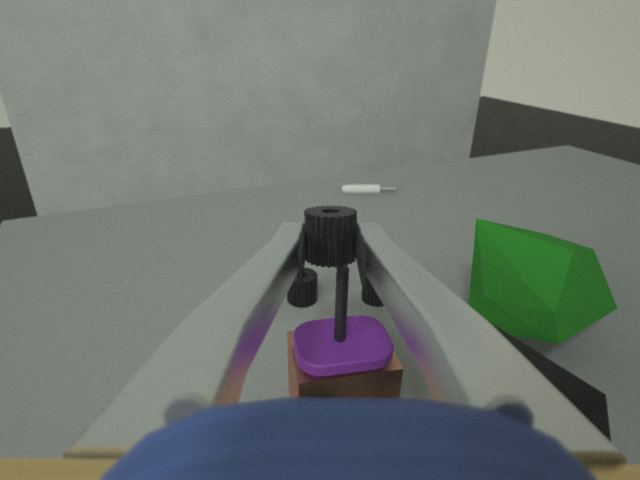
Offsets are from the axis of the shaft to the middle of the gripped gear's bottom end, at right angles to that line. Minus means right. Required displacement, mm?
-5.1 mm
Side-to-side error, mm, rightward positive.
-5.1 mm
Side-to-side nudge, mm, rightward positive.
5.1 mm
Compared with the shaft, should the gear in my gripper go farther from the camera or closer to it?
It should go farther from the camera.
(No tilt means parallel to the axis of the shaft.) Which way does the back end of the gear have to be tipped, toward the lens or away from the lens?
Toward the lens
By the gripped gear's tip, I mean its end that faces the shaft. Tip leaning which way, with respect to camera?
Toward the camera.
